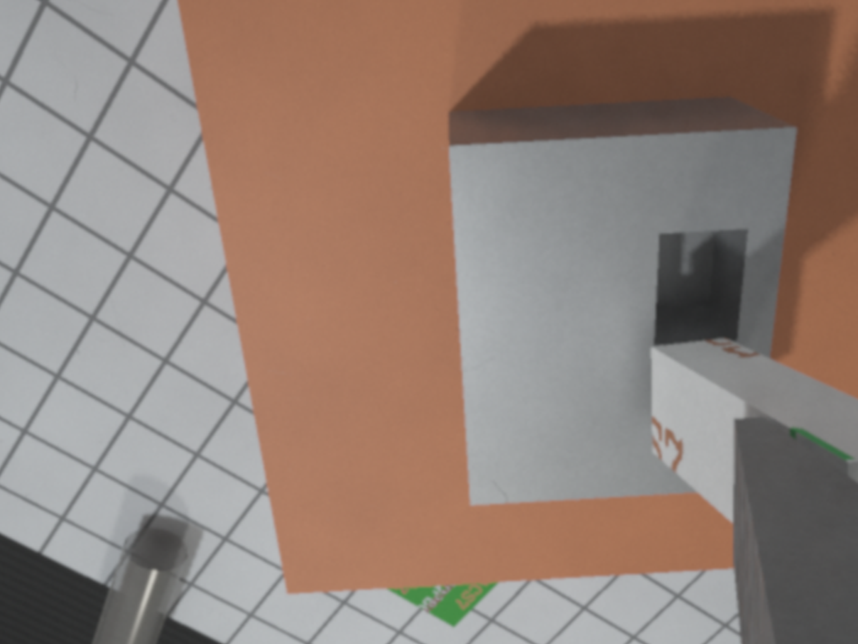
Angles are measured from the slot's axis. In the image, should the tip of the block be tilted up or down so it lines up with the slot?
up
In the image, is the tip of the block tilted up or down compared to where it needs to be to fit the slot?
down
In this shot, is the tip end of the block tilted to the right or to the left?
It's tilted to the left.
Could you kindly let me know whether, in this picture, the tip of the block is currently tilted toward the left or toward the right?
The tip is tilted toward the left.
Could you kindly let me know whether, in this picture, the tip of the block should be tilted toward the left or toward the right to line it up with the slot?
The tip should be tilted toward the right.
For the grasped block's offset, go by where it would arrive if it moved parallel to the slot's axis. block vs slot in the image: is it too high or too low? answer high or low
low
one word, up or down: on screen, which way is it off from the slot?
down
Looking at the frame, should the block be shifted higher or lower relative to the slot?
Higher
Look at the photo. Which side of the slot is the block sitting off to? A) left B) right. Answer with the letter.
A
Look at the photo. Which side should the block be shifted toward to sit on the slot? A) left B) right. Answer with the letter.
B
